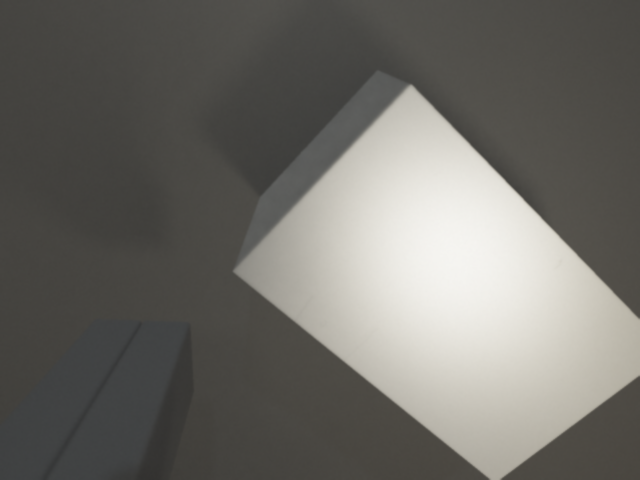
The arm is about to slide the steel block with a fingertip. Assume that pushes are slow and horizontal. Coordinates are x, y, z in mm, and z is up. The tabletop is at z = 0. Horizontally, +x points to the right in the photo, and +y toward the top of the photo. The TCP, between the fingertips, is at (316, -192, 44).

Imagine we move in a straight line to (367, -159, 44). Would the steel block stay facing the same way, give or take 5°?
No.
